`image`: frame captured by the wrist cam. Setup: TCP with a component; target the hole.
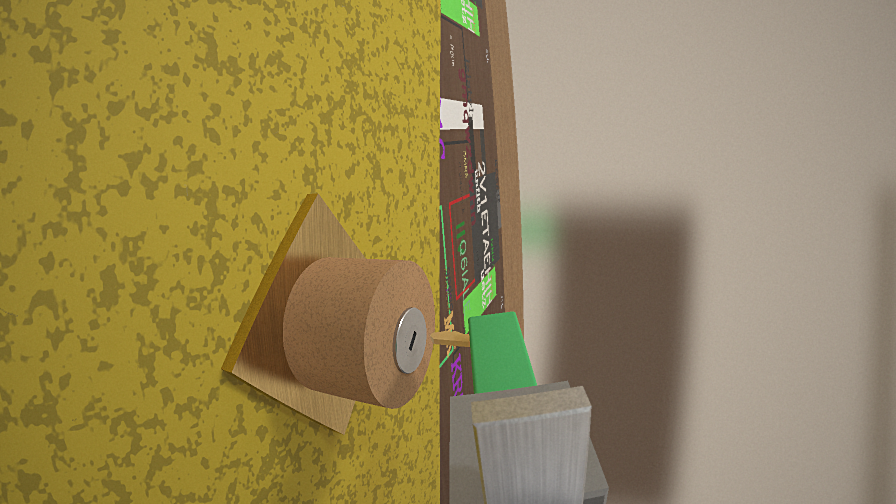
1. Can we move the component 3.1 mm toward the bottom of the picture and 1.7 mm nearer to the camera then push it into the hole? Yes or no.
No. Tilt the component's rear end 2° further from the camera, pivoting on its tip. Turn it 37° anticlockwise, as seen from its rear end. Then make that move, and slide it straight in.
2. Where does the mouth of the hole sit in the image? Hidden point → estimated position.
(412, 340)
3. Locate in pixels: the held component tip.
(431, 336)
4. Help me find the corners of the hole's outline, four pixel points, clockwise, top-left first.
(414, 330), (416, 333), (411, 351), (408, 348)
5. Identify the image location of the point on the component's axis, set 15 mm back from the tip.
(463, 338)
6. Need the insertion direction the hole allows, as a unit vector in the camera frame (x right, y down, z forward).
[-0.93, -0.03, 0.38]
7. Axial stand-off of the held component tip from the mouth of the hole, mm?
8.3 mm
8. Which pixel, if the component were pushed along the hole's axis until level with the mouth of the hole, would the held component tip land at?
(415, 334)
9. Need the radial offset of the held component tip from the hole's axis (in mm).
3.5 mm
